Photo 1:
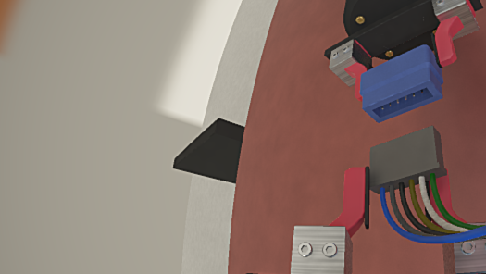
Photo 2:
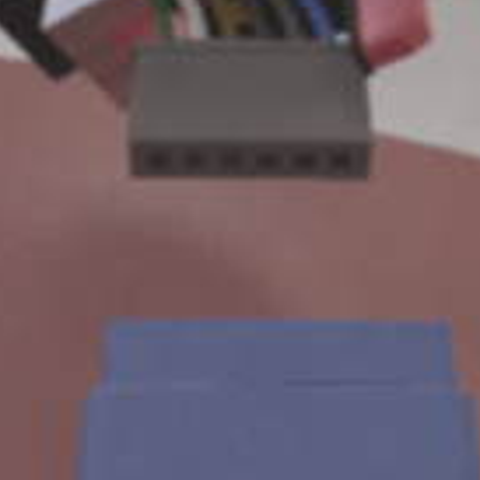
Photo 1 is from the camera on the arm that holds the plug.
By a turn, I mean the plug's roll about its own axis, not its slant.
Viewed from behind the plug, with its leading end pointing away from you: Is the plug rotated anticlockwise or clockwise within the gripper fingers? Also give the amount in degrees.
32° anticlockwise
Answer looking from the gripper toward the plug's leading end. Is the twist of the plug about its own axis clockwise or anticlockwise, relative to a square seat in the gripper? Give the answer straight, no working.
anticlockwise
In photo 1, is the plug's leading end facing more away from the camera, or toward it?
away
